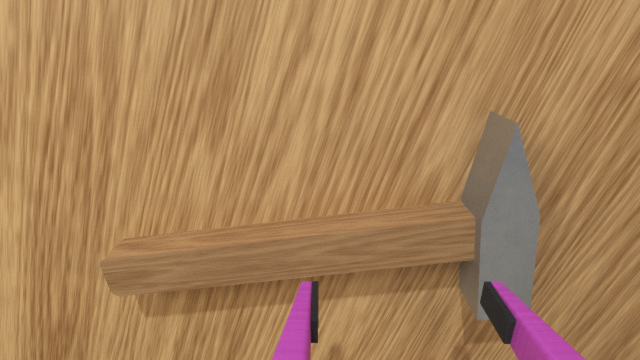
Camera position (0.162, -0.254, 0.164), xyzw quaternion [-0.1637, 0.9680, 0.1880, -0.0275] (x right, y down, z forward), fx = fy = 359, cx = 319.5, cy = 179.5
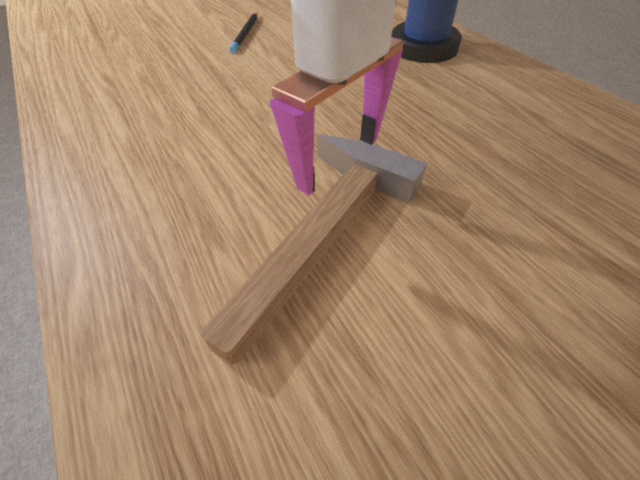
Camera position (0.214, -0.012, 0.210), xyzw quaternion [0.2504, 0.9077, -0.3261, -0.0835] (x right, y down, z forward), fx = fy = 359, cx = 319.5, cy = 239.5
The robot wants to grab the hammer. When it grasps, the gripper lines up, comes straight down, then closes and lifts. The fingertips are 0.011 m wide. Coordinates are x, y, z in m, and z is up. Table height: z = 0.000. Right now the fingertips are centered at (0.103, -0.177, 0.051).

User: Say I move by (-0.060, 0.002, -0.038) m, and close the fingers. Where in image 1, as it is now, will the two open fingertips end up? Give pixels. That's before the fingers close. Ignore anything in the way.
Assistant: (430, 275) and (555, 276)

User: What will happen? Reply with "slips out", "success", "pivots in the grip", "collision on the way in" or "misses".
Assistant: success
